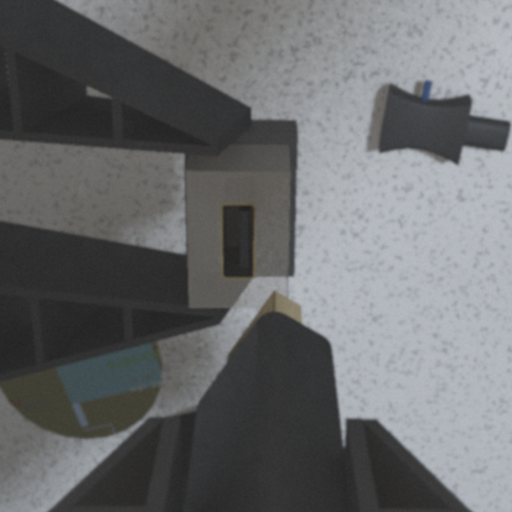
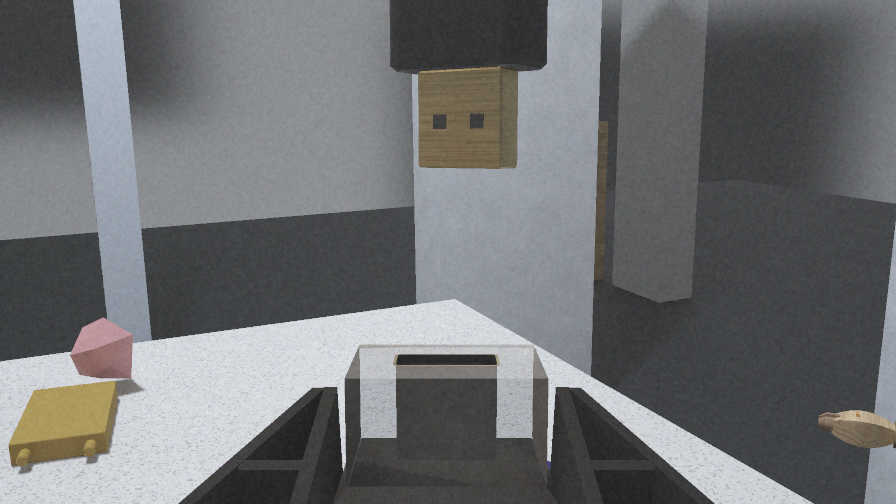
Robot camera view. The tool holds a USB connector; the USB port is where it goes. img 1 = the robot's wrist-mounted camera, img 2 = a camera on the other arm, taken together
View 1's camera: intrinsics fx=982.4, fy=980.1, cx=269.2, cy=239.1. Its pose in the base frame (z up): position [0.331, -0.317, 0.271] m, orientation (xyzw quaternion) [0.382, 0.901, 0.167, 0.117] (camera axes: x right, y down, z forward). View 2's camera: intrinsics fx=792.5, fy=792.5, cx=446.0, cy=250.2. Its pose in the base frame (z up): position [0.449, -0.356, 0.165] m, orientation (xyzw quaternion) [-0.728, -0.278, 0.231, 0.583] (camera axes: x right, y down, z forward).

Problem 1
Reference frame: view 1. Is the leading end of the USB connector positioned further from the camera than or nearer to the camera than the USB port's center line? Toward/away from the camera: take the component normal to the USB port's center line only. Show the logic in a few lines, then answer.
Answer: View 1: tip at [264, 330], USB port at [238, 241]
View 2: tip at [467, 167], USB port at [446, 360]
Let g be the gap along the axis, d the offset away from view 1's camera, and s the offset to the right in view 1
s ≈ 4.2 mm
In view 1 it looks 11.7 mm out along the axis: 0.41 g + 0.91 d - 0.03 s = 11.7
In view 2 it looks 23.9 mm out along the axis: 0.96 g - 0.01 d + 0.27 s = 23.9
Solving: g = 23.7 mm, d = 2.3 mm
Final answer: further
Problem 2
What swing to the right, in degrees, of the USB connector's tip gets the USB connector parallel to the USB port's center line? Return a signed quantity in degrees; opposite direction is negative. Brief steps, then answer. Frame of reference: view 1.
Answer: Tip at [264, 330]
30 mm back along its center line: [262, 466]
If it were straight, that would be at [262, 466]
The difference has a component of 0.0 px to the left
At about 9.34 px/mm, that's 0.0 / 9.34 = 0.0 mm
Its tail end leans asin(0.0 / 30) = 0° that way
Final answer: 0
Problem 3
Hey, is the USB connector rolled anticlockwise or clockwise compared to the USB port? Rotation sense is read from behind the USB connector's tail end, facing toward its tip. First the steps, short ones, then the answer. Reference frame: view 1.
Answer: Across its tip, its midline runs from [249, 322] to [278, 338]
Matched to the USB port, that would run from [247, 330] to [280, 330]
So it's rolled about 32° clockwise
Final answer: clockwise
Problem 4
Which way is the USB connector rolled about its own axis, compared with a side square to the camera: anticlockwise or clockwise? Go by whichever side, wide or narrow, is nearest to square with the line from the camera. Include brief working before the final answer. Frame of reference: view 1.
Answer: Across its tip, its midline runs from [249, 322] to [278, 338]
Square to the camera, that would run from [247, 330] to [280, 330]
So it's rolled about 32° clockwise
Final answer: clockwise
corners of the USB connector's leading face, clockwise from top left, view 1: [274, 288], [302, 305], [254, 370], [226, 355]
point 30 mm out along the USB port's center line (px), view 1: [231, 336]
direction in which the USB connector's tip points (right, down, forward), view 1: [0.00, -0.40, 0.92]
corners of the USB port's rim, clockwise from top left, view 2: [398, 355], [495, 355], [497, 365], [395, 365]
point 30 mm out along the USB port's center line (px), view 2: [446, 115]
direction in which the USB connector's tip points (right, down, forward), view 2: [0.00, 0.99, 0.13]
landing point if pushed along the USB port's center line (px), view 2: [466, 351]
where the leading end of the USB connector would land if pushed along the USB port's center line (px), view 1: [264, 257]
